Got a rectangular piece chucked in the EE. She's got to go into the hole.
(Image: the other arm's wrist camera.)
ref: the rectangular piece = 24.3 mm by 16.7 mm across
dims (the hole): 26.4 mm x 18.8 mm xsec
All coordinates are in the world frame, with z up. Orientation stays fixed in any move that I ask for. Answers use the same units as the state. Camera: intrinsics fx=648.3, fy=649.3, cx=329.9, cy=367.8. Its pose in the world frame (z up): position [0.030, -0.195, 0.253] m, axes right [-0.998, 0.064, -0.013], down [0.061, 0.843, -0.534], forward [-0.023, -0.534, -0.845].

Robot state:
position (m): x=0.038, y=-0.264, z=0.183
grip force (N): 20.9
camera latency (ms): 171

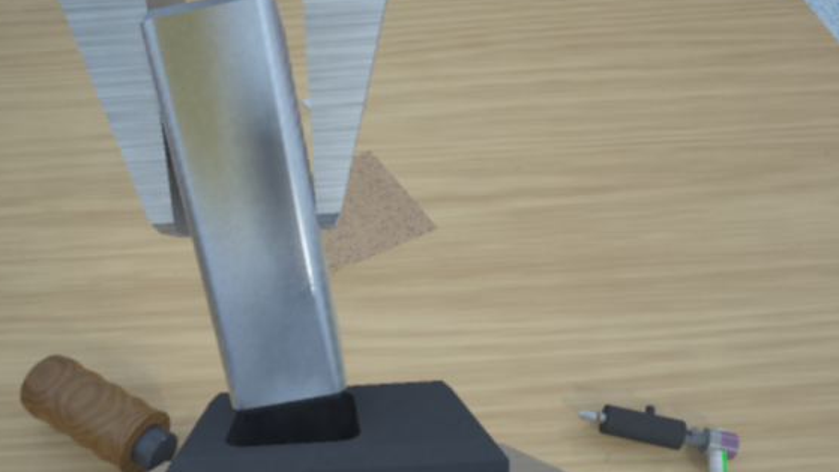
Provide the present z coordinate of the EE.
0.183
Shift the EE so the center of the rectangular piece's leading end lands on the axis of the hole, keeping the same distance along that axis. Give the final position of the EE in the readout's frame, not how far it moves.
x=0.038, y=-0.261, z=0.186
